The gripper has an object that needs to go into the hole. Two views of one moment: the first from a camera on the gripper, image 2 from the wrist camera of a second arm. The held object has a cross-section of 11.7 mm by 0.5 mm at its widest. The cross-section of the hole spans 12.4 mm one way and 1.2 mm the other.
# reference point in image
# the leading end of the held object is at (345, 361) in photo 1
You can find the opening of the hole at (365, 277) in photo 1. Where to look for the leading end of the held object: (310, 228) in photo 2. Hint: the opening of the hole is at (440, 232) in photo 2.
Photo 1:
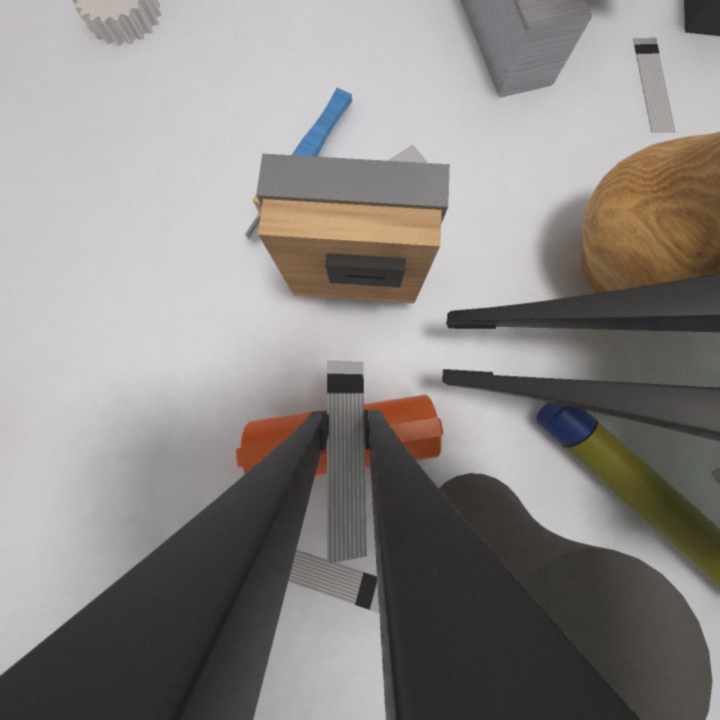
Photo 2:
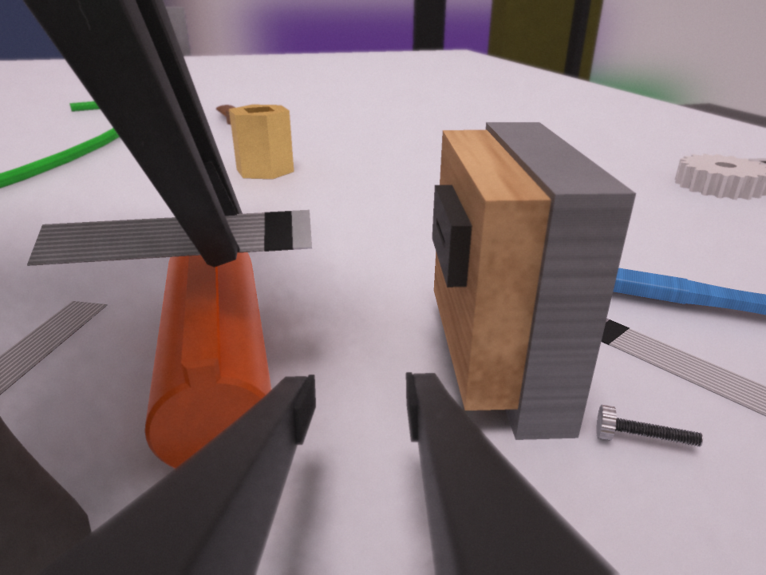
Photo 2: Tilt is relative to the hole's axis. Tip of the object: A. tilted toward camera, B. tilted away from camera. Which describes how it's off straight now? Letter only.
B
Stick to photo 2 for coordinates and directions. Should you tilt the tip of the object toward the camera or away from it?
toward
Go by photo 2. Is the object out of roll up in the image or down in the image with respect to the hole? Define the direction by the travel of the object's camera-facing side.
Down
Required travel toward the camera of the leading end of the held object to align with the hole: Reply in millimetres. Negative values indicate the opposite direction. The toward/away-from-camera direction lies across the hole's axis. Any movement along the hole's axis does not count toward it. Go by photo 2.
3.8
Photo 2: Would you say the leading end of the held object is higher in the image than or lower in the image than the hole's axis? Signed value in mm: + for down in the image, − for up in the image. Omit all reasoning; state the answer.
-1.3
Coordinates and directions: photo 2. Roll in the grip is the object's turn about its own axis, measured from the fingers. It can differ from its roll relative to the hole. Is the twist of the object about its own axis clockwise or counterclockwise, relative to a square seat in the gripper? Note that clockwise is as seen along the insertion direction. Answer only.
Clockwise
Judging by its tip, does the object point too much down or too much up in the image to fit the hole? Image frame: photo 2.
up
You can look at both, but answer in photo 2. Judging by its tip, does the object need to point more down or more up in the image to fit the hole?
down
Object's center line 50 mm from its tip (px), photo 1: (347, 534)
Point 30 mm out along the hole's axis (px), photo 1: (357, 368)
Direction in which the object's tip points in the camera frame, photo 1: [-0.02, -0.99, 0.17]
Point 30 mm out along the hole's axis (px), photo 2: (299, 235)
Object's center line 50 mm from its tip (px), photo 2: (69, 242)
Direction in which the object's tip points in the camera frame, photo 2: [0.99, -0.07, 0.12]
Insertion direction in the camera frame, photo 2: [1.00, -0.02, 0.04]
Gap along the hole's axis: 28.0 mm
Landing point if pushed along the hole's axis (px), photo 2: (437, 226)
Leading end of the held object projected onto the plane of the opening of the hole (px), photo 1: (352, 276)
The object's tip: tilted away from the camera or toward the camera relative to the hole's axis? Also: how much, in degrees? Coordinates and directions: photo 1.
Toward, 0.2°
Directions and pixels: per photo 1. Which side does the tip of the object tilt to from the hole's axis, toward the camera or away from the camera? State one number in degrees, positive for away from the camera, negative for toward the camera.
-0.2
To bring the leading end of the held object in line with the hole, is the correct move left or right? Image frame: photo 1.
Right
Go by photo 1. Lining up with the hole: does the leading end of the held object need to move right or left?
Right
